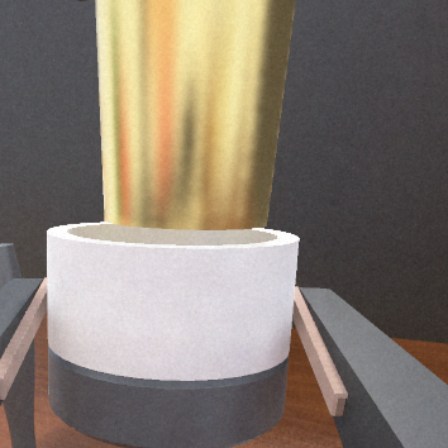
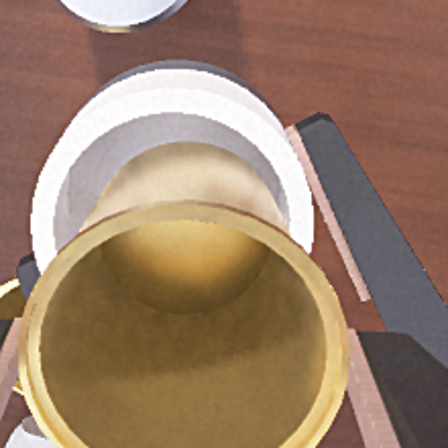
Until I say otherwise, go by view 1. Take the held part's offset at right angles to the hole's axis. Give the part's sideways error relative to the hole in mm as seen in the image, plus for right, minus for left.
+2.7 mm
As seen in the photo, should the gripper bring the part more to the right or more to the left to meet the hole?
It should bring it more to the left.
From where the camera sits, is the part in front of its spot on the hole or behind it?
in front
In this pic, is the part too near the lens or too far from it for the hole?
Too near
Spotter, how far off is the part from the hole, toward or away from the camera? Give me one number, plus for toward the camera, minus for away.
+0.7 mm
